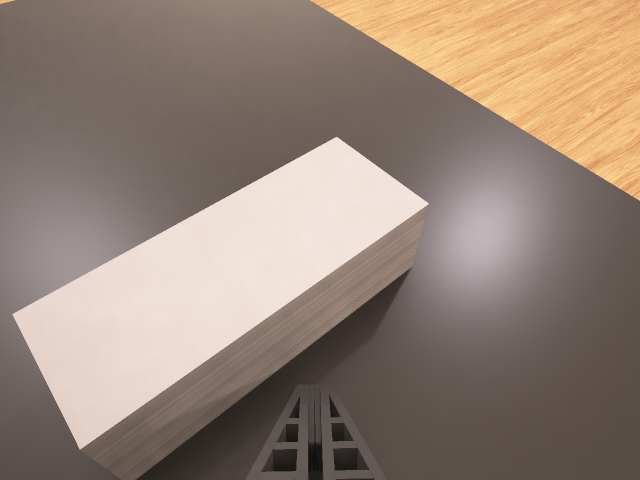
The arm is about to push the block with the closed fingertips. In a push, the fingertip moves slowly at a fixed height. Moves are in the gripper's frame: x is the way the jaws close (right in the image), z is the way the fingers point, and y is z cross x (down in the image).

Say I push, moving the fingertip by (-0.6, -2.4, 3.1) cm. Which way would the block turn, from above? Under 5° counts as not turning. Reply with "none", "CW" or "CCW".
CCW

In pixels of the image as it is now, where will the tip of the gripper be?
(299, 302)
